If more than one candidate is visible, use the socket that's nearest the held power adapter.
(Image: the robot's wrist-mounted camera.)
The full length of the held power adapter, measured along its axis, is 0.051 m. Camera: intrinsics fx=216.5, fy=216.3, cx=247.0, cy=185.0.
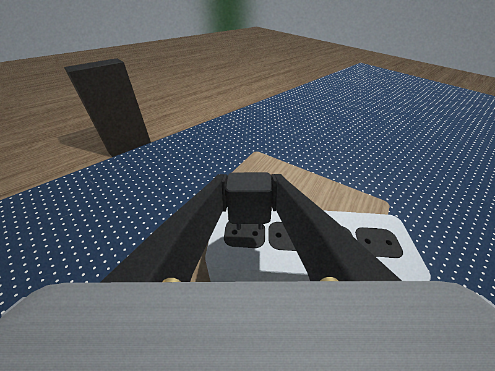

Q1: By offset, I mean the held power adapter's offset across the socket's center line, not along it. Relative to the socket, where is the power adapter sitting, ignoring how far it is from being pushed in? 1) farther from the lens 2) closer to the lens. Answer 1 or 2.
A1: 2

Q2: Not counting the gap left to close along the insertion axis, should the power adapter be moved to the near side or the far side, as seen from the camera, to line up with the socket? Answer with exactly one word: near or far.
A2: far

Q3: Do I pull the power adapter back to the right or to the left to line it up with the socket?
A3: left

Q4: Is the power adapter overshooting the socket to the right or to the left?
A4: right

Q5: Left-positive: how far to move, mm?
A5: 4 mm

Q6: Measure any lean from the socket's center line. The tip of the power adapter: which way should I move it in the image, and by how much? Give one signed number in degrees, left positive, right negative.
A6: 2°

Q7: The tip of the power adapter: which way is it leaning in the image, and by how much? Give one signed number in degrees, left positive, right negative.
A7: -2°

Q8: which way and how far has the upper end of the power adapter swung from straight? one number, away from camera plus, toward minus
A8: +7°

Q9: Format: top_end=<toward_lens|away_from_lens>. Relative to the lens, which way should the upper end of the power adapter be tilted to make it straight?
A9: top_end=toward_lens

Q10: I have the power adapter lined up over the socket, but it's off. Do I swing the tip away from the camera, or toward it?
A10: Away from the camera.
